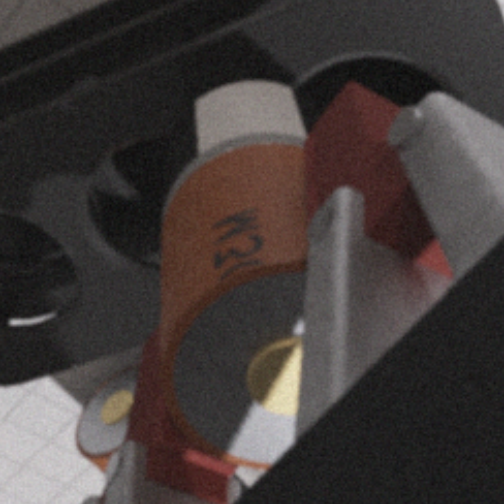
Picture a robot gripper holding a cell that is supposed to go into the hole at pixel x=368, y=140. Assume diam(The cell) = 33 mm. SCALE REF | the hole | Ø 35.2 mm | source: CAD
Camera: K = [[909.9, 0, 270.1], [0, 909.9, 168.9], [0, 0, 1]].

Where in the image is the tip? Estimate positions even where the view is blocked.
(252, 164)

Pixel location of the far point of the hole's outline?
(366, 211)

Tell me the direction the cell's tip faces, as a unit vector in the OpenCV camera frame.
[-0.10, -0.43, 0.90]

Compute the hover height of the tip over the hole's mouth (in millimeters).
10.9

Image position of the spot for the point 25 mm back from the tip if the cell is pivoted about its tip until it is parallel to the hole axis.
(246, 252)

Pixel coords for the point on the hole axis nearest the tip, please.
(372, 172)

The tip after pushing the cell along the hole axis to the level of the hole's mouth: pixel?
(255, 132)

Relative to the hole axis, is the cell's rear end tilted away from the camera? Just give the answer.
No

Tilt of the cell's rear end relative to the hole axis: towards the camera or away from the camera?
Towards

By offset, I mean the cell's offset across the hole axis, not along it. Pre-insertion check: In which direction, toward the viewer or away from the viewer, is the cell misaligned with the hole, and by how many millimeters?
Toward the viewer, 2.5 mm

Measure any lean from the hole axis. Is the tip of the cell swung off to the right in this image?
No.
